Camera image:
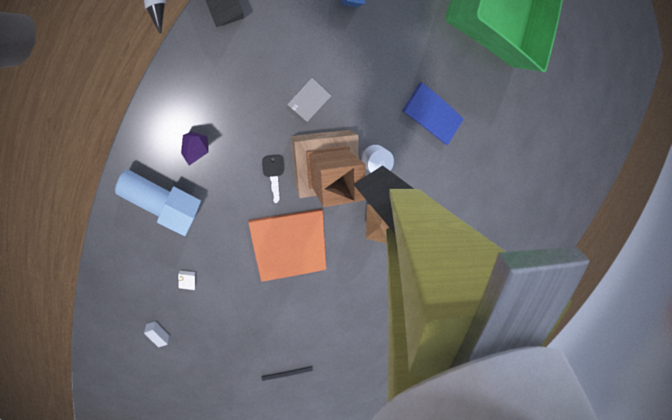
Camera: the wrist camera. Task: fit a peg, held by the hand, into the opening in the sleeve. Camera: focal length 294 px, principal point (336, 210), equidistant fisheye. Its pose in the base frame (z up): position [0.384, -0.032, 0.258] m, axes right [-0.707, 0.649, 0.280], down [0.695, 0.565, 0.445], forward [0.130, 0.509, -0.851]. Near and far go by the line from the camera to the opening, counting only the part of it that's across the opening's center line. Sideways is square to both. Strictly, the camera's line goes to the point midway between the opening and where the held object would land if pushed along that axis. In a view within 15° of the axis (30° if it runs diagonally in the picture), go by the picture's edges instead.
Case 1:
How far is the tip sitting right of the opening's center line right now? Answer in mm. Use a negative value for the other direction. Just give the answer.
17
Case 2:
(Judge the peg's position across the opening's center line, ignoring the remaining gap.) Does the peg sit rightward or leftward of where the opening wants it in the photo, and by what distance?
Rightward, 17 mm
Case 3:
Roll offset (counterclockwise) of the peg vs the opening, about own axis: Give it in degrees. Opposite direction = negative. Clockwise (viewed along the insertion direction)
-2.1
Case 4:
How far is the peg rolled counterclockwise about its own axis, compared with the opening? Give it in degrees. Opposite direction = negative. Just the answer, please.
-2.1
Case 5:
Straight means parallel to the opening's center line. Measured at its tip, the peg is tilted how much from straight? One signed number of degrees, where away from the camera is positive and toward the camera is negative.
+4.7°
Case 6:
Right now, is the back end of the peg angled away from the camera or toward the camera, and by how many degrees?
Toward the camera, 4.7 degrees
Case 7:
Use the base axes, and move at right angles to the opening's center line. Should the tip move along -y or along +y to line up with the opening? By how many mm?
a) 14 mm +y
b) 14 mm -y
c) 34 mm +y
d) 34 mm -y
b
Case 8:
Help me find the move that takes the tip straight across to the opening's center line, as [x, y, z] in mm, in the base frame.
[16.7, -14.4, 0.0]
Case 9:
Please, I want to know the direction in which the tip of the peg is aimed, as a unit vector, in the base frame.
[-0.01, 0.08, -1.00]
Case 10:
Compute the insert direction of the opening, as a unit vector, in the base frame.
[0.00, 0.00, -1.00]
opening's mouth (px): (344, 186)
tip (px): (372, 182)
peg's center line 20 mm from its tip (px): (381, 191)
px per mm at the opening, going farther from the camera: 1.2
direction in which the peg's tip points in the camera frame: [-0.22, -0.40, 0.89]
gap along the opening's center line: 1 mm
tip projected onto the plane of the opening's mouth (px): (371, 182)
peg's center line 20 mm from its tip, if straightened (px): (383, 193)
